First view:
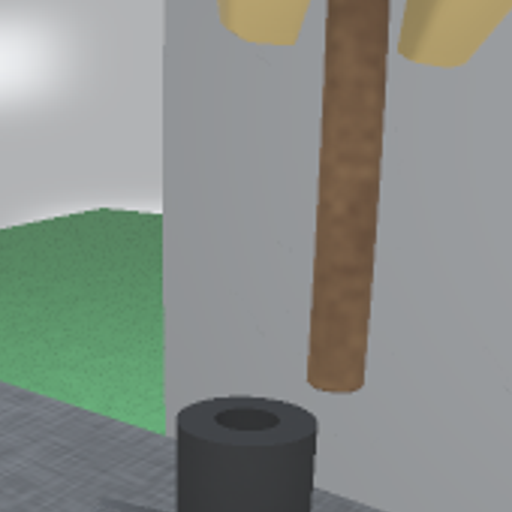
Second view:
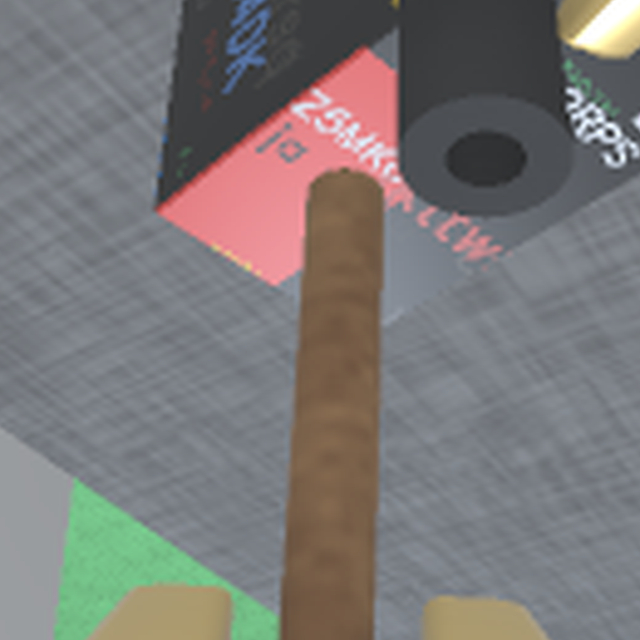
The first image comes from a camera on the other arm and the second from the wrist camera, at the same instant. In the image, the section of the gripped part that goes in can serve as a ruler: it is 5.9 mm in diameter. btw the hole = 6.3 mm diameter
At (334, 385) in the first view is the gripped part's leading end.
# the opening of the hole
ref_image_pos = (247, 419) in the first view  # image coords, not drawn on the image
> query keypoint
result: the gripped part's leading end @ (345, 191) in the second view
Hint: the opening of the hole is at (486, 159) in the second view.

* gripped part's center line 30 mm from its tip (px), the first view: (354, 89)
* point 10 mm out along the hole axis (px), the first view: (251, 317)
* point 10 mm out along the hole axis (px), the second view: (491, 260)
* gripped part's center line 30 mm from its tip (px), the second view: (330, 542)
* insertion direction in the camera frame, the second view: [0.05, -0.88, 0.48]
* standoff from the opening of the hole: 2 mm
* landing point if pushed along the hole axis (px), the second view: (346, 174)
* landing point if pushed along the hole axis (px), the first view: (333, 401)
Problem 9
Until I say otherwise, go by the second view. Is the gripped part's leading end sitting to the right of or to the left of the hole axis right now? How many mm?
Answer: left, 11 mm
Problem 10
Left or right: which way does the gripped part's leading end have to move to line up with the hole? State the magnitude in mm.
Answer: right, 11 mm
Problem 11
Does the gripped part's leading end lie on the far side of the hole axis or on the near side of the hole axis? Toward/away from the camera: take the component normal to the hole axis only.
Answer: far side
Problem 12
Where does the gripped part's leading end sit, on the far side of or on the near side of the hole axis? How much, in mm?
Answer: far side, 2 mm
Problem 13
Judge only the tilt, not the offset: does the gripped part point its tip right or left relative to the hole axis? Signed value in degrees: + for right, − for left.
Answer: 0
